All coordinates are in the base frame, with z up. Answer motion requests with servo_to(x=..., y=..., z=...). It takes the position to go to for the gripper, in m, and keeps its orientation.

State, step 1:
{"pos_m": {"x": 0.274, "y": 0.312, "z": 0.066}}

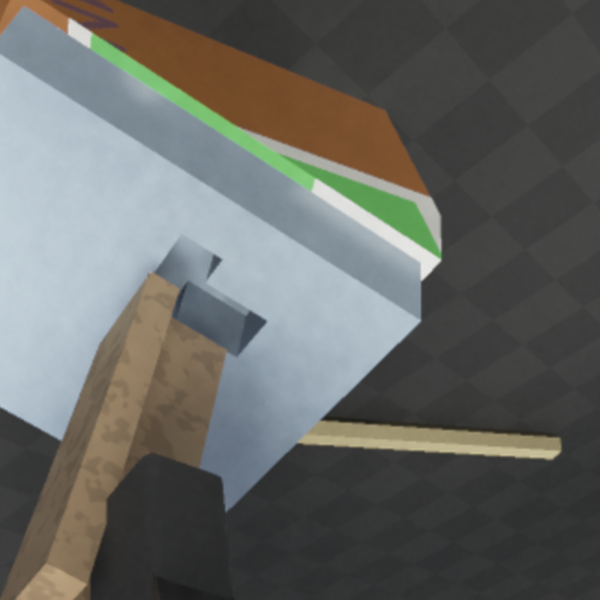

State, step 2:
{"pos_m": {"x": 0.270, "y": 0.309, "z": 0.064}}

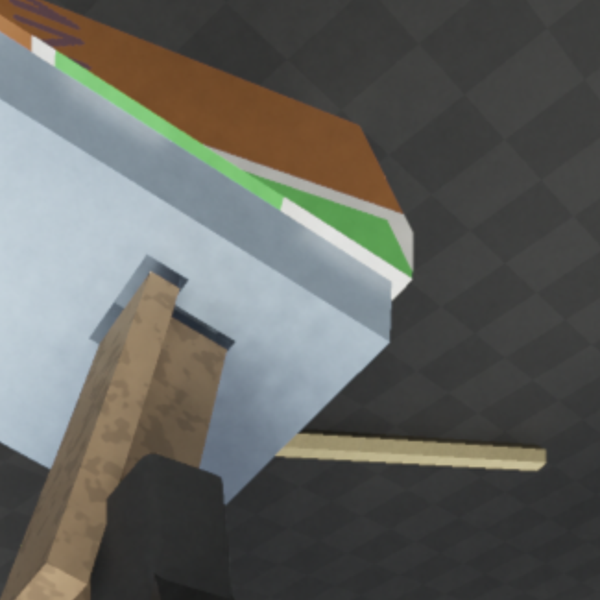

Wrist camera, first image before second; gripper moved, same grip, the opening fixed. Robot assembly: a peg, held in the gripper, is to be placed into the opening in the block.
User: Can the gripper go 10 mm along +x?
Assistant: servo_to(x=0.280, y=0.309, z=0.064)
